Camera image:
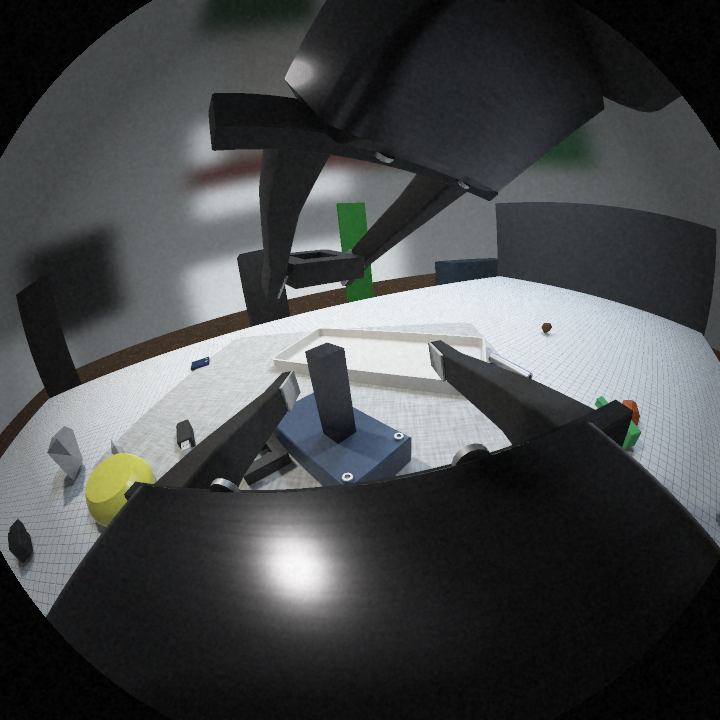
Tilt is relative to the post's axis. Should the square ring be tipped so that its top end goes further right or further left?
left

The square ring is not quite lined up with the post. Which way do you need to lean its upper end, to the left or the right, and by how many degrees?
To the left, 7°

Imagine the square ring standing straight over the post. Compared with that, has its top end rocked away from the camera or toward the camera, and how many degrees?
Toward the camera, 7 degrees.

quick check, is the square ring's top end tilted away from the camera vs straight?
no
